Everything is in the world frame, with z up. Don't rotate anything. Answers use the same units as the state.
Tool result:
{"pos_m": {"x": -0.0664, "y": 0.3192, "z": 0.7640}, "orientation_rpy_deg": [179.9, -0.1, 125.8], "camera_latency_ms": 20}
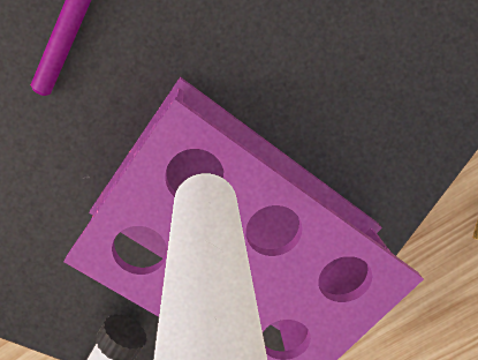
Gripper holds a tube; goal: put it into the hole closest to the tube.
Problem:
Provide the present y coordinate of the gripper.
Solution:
0.3192 m
